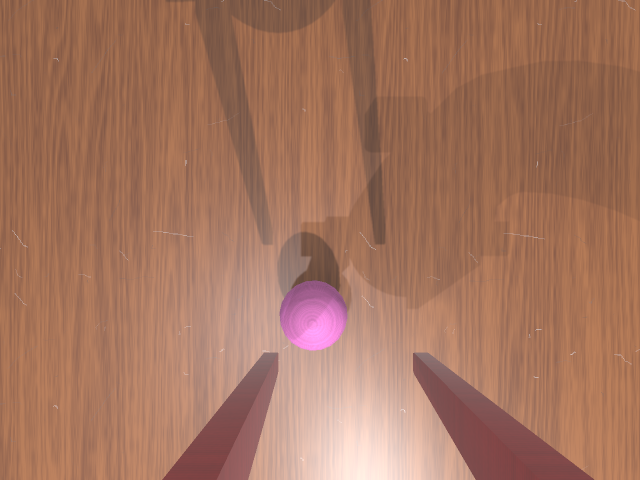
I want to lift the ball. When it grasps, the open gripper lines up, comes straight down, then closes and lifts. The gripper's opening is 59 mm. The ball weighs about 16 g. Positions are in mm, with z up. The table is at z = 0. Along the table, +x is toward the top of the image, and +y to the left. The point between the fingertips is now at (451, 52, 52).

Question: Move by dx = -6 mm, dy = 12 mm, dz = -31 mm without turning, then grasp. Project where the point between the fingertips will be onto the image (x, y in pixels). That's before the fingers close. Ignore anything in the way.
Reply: (318, 349)

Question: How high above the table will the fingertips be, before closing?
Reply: 21 mm

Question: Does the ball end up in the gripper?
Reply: No.

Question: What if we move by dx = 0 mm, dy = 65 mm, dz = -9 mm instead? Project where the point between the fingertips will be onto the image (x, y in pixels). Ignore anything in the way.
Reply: (205, 353)

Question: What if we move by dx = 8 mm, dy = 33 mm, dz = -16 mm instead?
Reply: (276, 331)

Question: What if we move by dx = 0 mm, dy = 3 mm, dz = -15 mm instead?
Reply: (336, 349)
